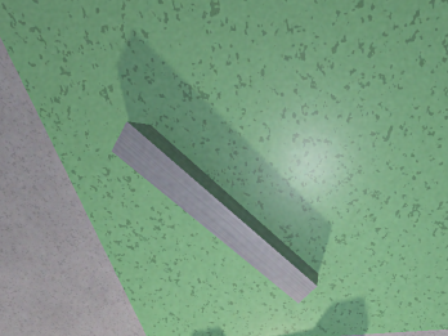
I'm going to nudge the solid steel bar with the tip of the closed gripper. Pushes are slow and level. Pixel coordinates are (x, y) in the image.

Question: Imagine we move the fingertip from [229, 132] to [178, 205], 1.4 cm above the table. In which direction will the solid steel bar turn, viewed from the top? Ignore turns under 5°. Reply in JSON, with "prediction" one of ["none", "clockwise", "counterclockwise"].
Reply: {"prediction": "counterclockwise"}
